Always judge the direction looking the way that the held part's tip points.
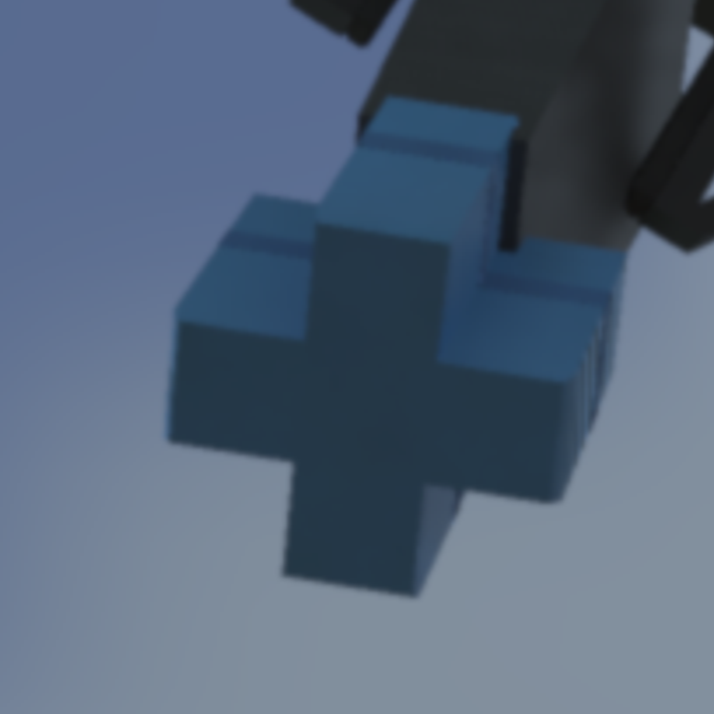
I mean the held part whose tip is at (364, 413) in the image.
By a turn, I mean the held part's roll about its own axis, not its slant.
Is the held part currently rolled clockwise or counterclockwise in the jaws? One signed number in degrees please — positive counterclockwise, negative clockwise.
-25
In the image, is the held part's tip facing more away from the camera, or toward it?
toward
